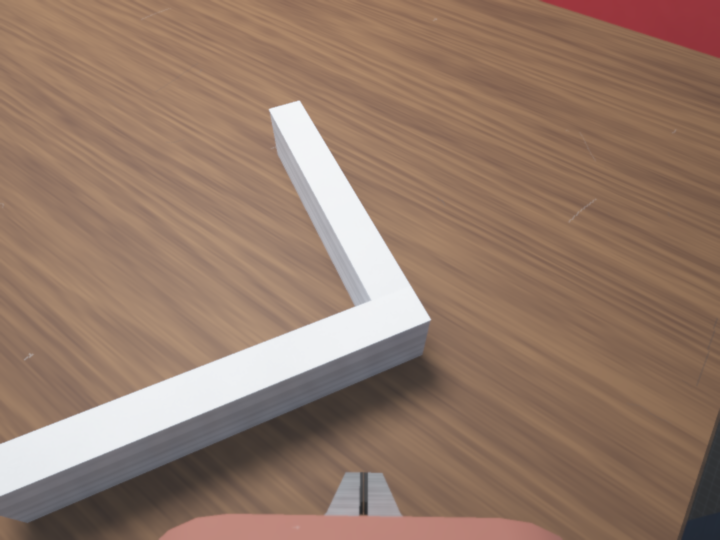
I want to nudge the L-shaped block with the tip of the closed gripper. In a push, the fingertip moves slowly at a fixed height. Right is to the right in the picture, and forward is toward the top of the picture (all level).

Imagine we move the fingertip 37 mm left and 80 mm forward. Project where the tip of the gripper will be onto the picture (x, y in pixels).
(277, 280)

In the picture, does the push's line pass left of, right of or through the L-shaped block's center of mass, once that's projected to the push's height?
Through it

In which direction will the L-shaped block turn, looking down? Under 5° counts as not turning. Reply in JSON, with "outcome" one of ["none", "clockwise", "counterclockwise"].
{"outcome": "none"}
